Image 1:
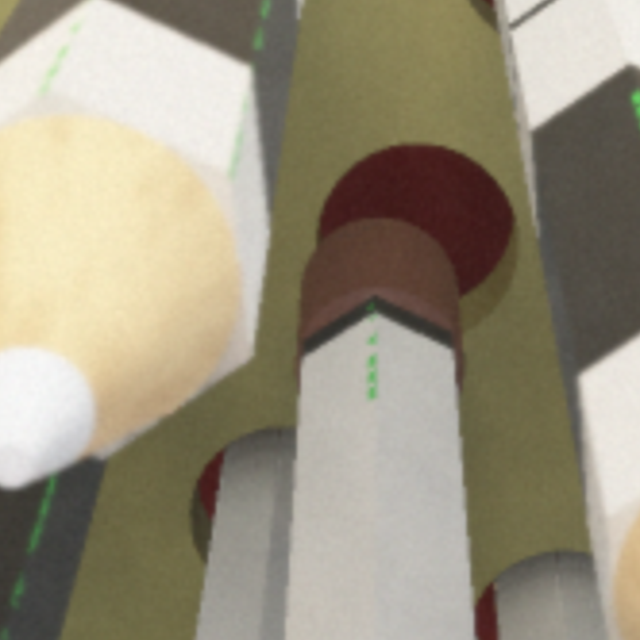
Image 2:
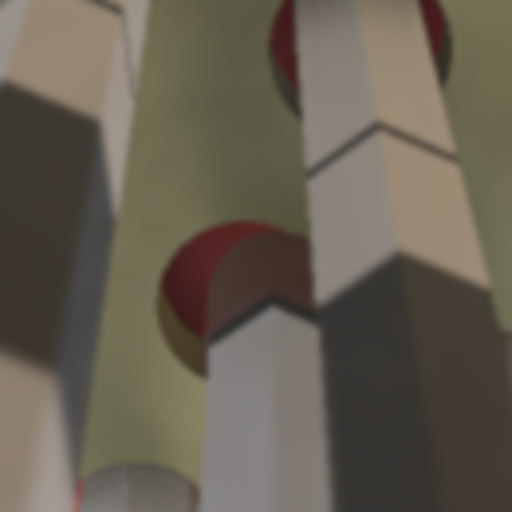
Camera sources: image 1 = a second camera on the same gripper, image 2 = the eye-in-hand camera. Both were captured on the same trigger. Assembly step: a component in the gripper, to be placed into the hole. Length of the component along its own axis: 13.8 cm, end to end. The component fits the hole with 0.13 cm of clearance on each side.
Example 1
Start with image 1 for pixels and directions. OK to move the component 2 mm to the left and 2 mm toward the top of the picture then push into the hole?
Not yet. That move goes the wrong way. Tilt the component's back end 2° toward the top of the picture, pivoting on its leading end. Move the component 2 mm to the right and 2 mm toward the top of the picture. Then guide it straight in.
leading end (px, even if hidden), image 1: [379, 289]
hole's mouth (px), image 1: [417, 245]
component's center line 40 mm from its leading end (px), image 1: [382, 589]
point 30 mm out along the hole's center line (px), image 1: [423, 418]
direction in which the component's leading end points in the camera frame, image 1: [-0.04, -0.50, 0.86]
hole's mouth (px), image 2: [244, 306]
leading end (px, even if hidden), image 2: [277, 293]
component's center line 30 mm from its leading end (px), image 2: [280, 464]
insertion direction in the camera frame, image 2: [-0.04, -0.47, 0.88]
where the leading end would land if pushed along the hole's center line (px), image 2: [277, 279]
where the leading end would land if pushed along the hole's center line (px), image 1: [379, 275]
